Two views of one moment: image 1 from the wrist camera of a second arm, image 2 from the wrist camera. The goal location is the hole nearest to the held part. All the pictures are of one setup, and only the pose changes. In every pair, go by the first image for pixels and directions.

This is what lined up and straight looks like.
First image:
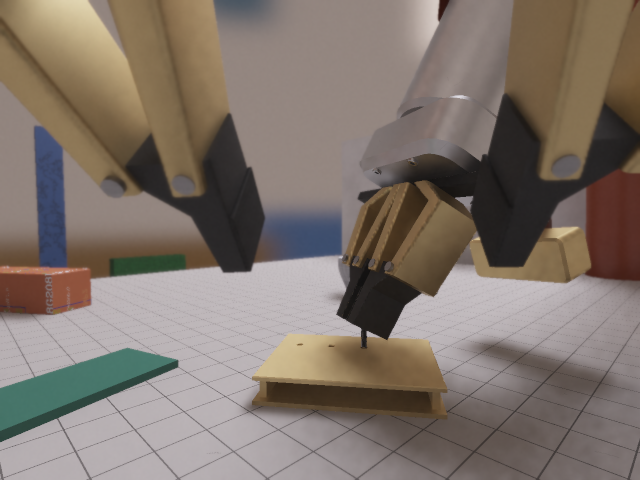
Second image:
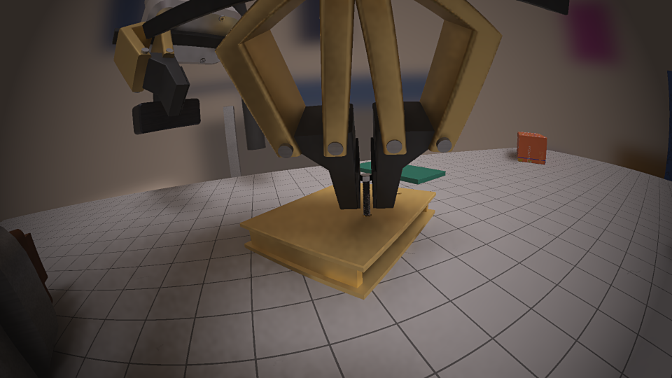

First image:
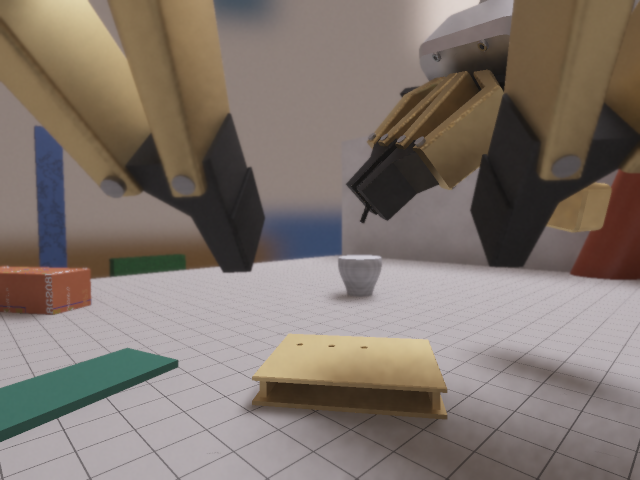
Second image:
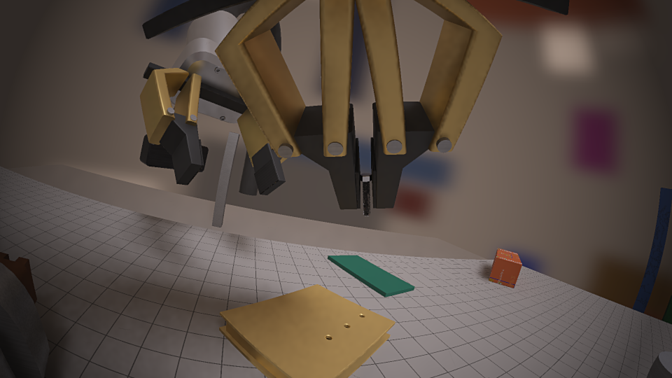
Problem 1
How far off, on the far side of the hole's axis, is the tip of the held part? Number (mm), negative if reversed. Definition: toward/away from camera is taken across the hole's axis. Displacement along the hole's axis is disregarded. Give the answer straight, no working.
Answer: +2.2

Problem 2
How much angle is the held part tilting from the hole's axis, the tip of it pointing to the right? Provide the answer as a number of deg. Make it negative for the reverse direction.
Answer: -20

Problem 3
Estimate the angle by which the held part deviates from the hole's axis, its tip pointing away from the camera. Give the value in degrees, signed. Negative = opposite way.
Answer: +7

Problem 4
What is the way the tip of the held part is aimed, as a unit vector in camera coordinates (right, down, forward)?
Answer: [-0.32, 0.93, 0.19]

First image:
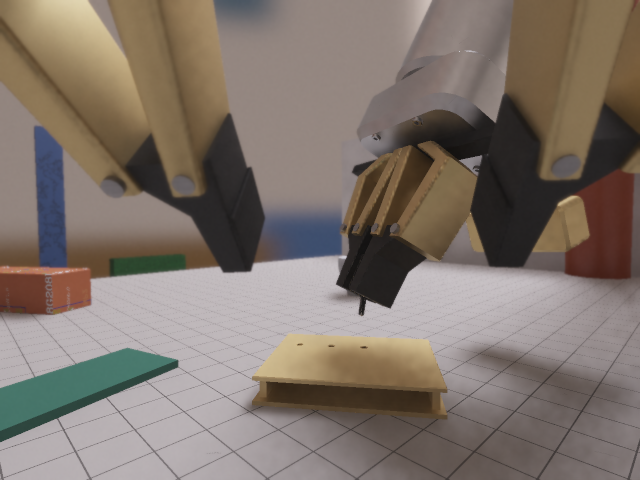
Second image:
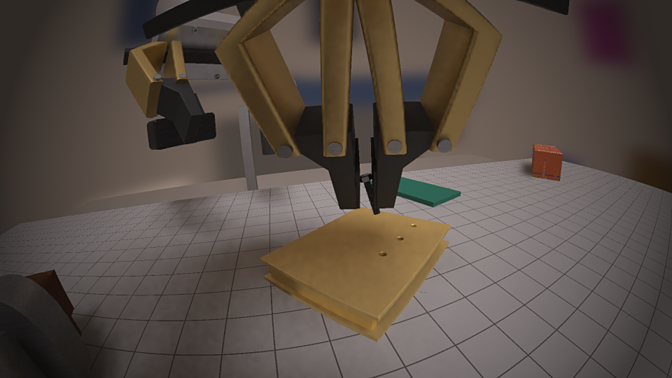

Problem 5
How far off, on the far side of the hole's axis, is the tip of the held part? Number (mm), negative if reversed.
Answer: -3.6

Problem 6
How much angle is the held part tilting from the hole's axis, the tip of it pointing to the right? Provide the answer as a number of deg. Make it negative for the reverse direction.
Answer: -8

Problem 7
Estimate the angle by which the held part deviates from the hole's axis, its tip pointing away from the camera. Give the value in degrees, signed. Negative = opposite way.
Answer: +14

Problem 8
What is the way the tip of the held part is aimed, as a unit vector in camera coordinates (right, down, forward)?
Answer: [-0.10, 0.95, 0.30]

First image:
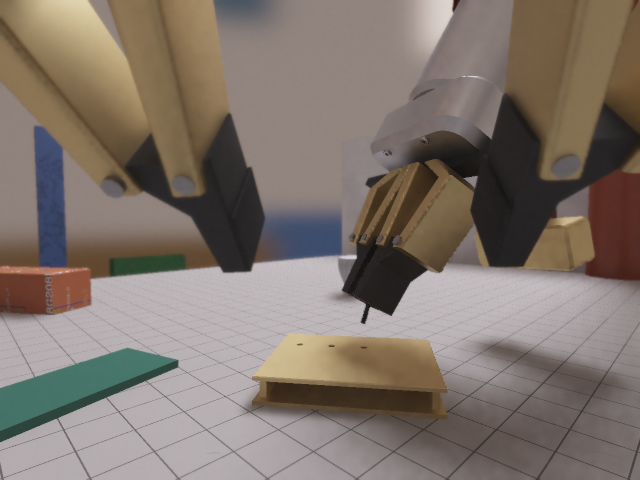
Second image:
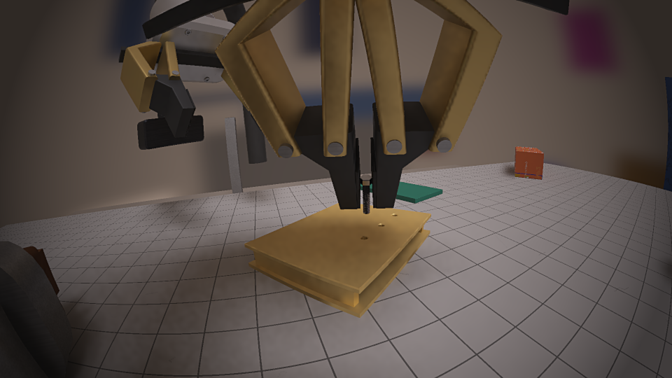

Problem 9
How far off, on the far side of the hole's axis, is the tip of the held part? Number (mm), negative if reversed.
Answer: +1.1

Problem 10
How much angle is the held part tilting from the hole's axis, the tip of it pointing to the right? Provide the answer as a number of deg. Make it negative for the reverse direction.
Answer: -16

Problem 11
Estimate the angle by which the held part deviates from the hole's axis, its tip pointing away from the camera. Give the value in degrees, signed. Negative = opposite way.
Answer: -9

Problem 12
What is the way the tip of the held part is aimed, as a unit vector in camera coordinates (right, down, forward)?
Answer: [-0.29, 0.95, -0.08]
